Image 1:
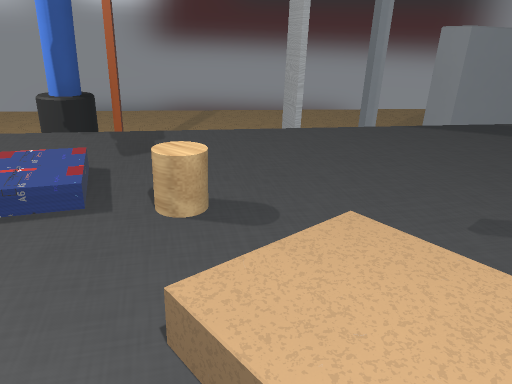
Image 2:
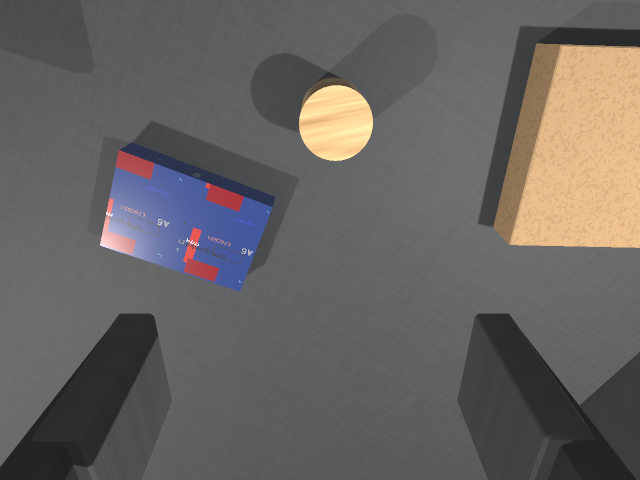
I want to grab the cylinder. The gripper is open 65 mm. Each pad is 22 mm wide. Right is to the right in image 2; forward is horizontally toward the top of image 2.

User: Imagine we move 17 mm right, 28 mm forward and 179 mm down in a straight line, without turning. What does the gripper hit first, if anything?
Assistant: Nothing
